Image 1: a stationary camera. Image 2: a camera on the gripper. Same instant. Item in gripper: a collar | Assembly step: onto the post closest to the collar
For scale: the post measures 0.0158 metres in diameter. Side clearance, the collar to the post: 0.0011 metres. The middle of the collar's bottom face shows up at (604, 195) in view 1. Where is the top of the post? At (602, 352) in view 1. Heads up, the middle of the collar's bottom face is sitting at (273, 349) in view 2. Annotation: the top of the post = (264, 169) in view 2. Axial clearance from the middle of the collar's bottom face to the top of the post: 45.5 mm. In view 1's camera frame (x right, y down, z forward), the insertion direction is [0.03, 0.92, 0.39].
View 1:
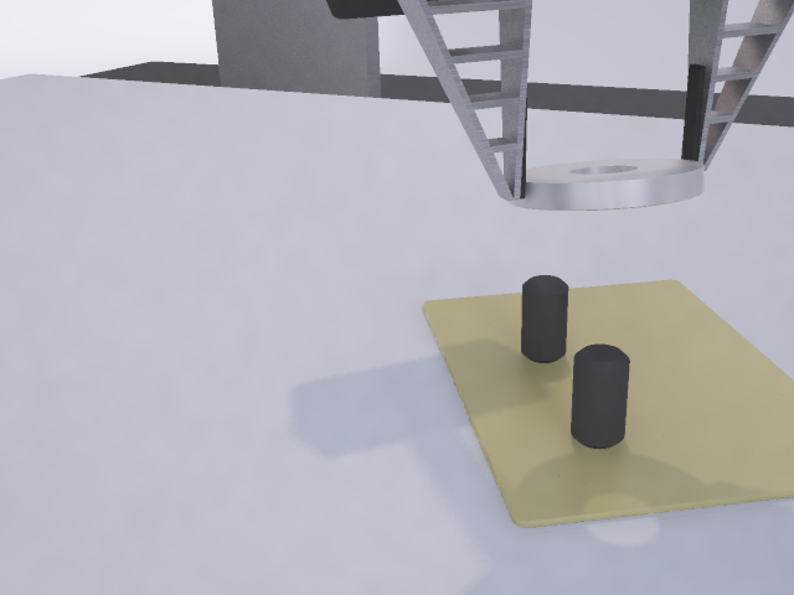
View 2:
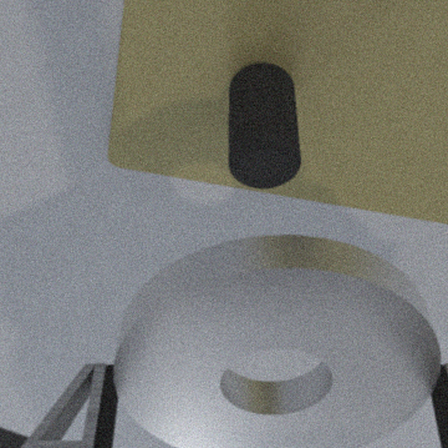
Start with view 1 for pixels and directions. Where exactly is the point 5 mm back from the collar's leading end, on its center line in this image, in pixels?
(603, 177)

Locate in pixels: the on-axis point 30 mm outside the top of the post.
(607, 253)

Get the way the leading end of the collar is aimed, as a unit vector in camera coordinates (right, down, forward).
[0.08, 0.97, 0.24]

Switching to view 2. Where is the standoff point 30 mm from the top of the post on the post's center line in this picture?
(269, 284)

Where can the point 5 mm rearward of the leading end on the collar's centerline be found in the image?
(275, 374)

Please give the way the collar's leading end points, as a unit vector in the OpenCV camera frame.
[-0.01, -0.70, 0.71]

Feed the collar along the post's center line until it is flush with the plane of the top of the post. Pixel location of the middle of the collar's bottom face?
(265, 158)

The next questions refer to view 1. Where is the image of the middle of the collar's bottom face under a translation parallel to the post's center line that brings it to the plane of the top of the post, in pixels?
(595, 348)

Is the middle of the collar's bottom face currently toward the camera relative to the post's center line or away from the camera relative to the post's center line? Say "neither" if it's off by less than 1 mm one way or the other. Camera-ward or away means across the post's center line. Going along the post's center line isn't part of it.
Away

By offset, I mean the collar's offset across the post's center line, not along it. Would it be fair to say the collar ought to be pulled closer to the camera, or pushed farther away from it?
pulled

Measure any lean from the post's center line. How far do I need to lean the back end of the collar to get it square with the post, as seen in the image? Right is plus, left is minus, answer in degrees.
5°

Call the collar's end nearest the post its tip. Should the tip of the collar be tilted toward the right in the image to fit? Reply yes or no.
no

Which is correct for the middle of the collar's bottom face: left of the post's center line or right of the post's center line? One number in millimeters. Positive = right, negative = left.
-2

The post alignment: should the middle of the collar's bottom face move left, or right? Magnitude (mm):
Right, 2 mm

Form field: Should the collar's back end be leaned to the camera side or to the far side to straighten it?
The back end should be leaned 8° to the camera side.

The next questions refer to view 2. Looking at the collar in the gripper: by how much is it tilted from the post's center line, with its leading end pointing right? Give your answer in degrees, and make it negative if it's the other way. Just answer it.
-1

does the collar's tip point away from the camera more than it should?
yes
